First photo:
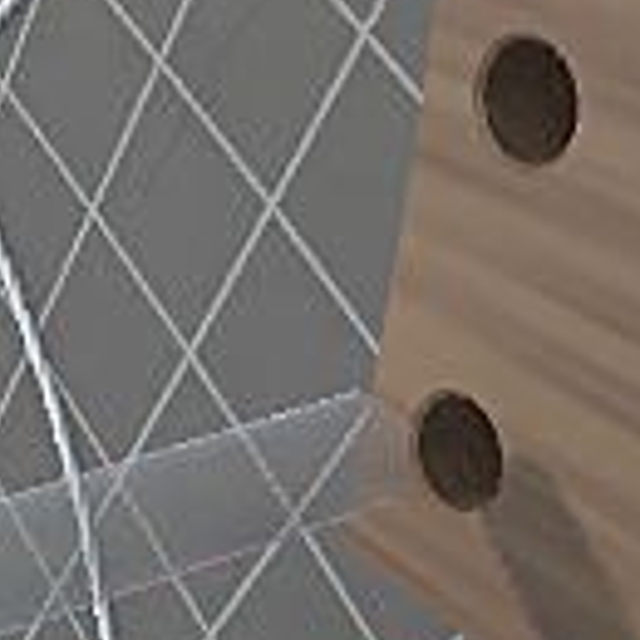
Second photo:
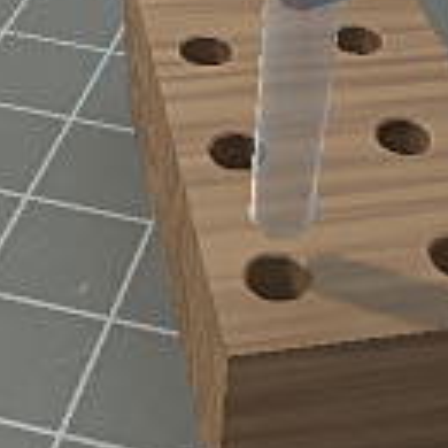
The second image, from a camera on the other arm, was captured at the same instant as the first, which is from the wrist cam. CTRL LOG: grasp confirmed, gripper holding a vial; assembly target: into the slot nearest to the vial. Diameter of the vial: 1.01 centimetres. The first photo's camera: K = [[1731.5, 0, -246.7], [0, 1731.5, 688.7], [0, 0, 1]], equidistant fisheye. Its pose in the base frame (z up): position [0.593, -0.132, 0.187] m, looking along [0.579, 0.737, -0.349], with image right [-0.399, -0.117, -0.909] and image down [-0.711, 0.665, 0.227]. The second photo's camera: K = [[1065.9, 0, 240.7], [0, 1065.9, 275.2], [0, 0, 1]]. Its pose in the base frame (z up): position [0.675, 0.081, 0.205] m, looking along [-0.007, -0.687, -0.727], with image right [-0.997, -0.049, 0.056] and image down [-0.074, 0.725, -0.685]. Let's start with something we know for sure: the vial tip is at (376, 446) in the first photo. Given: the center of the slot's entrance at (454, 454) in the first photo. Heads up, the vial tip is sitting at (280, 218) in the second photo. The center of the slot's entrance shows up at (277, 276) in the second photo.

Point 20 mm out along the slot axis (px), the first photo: (293, 490)
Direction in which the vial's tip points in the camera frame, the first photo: [0.92, -0.31, 0.24]
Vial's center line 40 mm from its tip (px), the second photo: (300, 32)
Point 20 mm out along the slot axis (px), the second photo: (288, 188)
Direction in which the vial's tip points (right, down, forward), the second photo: [-0.04, 0.58, 0.81]
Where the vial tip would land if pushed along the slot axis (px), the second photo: (275, 264)
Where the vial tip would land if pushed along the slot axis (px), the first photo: (461, 428)

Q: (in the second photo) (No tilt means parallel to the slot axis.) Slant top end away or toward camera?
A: away

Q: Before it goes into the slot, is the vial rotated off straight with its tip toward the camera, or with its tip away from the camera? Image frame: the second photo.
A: It's rotated with its tip away from the camera.

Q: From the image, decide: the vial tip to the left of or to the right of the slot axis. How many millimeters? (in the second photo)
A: Left, 0.7 mm

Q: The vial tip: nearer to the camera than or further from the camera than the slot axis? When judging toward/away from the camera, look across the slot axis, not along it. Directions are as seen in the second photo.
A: Further
